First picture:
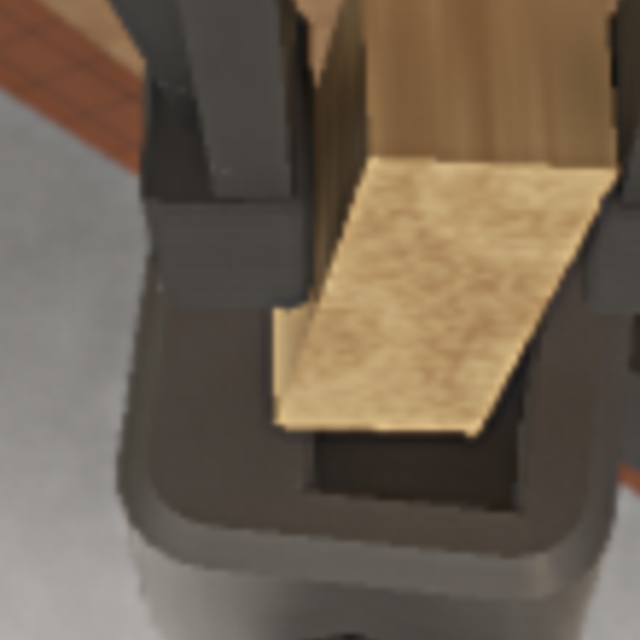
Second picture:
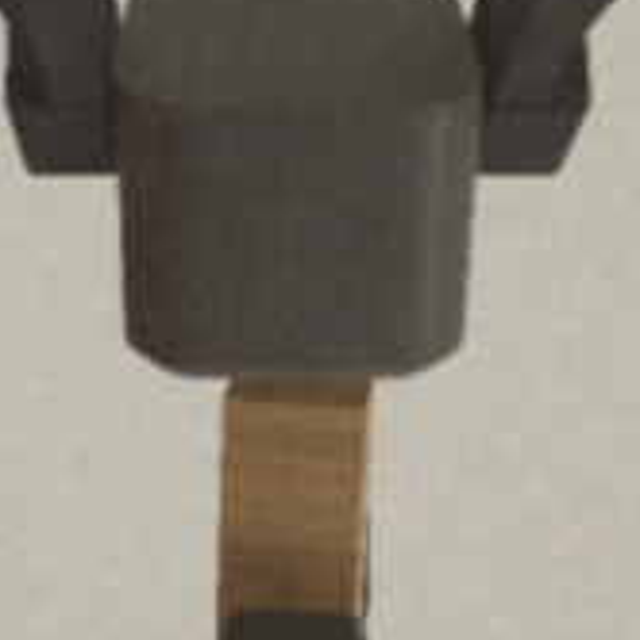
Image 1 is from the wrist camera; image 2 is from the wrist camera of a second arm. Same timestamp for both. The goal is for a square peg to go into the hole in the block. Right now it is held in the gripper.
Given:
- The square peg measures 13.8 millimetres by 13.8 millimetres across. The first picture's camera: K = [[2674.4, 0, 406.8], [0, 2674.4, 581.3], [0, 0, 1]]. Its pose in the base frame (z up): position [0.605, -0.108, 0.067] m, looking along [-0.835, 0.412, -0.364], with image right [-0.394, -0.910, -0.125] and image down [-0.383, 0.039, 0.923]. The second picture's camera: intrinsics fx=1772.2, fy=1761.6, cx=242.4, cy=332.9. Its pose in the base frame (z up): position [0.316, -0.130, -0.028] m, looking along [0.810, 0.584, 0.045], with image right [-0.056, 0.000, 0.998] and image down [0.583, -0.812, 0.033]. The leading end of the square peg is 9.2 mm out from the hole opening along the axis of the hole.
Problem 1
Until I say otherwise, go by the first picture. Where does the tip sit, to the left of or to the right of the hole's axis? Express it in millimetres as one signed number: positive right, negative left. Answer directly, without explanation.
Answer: -4
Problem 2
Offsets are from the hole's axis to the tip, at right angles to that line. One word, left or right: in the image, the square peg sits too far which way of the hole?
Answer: left
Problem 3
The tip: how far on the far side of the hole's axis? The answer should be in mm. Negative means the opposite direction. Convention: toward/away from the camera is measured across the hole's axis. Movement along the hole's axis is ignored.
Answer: 1
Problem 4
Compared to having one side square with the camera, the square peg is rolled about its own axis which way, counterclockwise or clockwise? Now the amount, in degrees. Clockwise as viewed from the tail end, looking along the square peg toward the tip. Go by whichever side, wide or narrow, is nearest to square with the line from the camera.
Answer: Counterclockwise, 22°
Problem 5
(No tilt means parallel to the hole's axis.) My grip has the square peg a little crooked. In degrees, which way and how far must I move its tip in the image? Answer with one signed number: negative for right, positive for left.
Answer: -9°
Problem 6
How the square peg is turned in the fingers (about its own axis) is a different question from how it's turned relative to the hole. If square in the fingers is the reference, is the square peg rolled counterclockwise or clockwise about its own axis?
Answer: Counterclockwise
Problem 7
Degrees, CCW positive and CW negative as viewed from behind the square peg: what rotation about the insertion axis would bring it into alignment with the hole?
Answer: -8°
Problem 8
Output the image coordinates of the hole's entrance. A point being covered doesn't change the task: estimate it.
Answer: (422, 397)
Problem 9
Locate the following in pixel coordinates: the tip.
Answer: (373, 335)
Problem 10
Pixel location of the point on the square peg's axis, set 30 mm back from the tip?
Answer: (460, 121)
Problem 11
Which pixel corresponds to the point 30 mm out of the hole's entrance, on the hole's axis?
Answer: (436, 208)
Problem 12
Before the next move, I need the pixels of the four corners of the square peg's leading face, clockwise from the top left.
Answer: (270, 239), (468, 248), (477, 432), (275, 425)
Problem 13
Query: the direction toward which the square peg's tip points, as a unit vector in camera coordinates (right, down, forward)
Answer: [-0.18, 0.33, 0.93]
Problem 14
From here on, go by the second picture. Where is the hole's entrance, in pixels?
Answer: (308, 314)
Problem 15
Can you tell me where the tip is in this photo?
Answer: (302, 377)
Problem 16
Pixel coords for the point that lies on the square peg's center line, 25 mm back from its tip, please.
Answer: (291, 600)
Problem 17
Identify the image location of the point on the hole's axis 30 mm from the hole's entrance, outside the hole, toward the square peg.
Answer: (303, 570)
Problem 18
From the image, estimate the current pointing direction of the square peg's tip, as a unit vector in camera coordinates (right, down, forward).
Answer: [0.03, -0.94, -0.35]
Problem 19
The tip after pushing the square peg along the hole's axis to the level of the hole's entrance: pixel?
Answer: (303, 295)
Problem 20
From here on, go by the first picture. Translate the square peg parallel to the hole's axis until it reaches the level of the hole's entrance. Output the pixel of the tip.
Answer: (372, 387)
